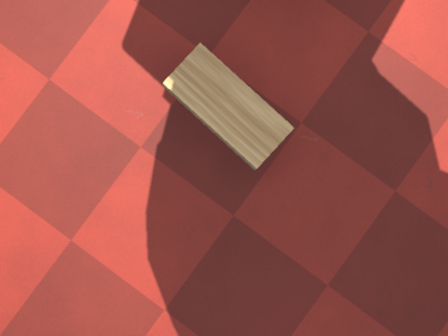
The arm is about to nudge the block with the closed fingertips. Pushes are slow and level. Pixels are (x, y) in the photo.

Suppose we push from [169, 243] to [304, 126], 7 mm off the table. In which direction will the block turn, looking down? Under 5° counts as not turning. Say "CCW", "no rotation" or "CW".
CCW
